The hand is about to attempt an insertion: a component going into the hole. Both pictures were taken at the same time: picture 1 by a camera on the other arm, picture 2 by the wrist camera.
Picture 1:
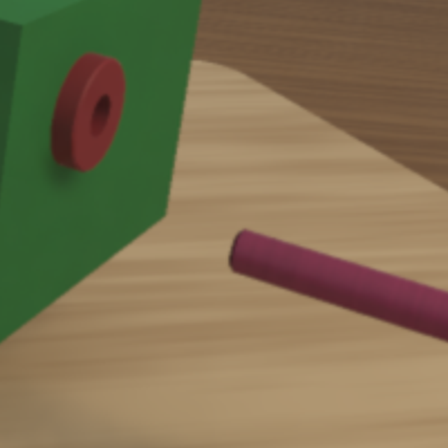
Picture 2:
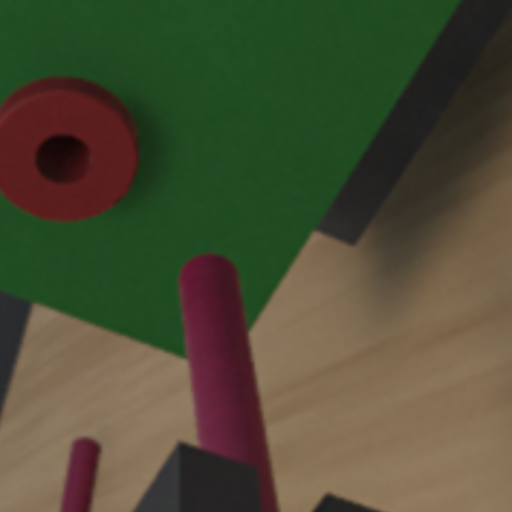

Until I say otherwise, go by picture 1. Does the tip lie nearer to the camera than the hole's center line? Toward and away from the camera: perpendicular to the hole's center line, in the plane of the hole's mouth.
No

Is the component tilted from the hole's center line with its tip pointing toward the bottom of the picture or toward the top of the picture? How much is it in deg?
1° down

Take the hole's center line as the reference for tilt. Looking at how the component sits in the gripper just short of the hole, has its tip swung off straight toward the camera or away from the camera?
Its tip has swung 3° toward the camera.

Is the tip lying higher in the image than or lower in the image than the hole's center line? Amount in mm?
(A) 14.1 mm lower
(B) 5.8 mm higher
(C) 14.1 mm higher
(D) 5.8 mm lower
A

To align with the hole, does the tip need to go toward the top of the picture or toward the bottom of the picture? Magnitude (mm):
14.1 mm up

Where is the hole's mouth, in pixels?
(100, 115)

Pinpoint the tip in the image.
(234, 249)

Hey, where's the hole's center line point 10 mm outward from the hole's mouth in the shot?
(159, 133)

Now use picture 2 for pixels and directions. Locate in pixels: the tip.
(208, 276)

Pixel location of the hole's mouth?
(63, 159)

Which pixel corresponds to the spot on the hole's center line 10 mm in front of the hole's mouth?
(61, 200)

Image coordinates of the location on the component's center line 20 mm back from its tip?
(222, 369)

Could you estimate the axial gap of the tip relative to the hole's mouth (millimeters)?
23.1

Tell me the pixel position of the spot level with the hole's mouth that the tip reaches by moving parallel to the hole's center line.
(200, 177)

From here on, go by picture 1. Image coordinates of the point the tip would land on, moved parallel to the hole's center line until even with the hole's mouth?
(99, 203)
